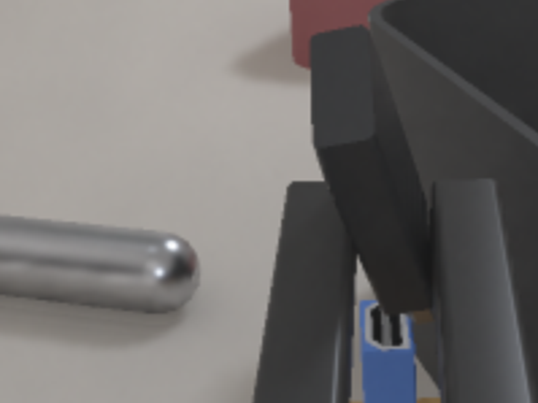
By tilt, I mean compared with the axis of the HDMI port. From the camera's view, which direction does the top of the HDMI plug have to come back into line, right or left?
Right
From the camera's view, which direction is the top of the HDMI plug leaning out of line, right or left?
Left
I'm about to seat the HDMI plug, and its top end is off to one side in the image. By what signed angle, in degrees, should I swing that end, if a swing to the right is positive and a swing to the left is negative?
10°
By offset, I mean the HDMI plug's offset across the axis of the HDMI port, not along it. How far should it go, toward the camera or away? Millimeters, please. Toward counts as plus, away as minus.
-3.0 mm
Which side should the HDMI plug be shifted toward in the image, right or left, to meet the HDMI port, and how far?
Left, 5.1 mm
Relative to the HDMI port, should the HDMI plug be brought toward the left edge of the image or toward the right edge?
It should be brought toward the left edge.
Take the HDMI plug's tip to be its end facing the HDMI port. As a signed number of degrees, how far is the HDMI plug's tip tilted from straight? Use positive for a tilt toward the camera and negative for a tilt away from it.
-32°
